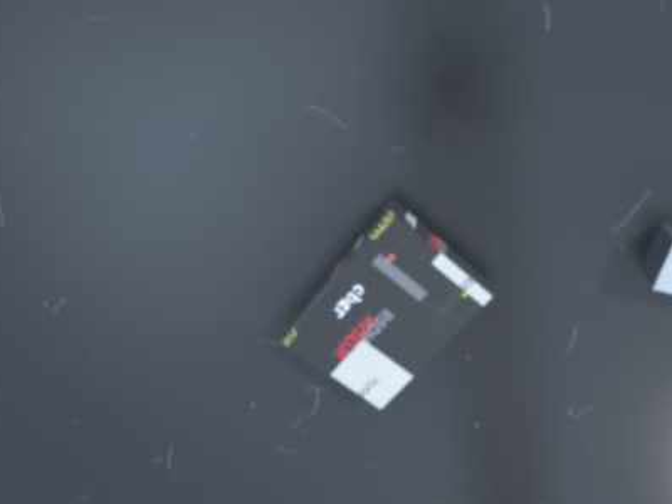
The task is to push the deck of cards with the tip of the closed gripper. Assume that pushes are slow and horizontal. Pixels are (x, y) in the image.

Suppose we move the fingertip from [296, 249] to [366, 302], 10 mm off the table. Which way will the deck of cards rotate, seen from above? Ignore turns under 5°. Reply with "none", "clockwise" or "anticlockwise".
none

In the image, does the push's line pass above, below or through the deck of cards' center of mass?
Through it

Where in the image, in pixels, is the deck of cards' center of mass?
[385, 312]

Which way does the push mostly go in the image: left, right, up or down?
right
